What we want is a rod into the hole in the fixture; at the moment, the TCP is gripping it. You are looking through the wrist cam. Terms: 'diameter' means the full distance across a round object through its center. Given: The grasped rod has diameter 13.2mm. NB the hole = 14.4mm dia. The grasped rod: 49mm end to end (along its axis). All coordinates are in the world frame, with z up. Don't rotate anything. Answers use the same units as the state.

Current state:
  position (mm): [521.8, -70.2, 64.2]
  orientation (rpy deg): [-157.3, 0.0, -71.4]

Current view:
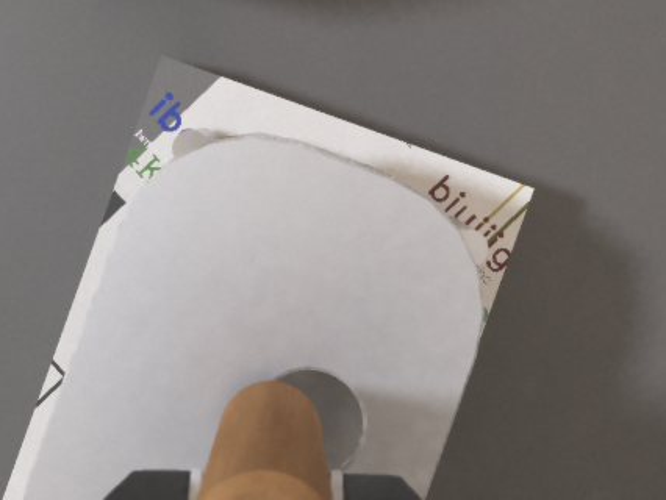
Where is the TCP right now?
[521.8, -70.2, 64.2]
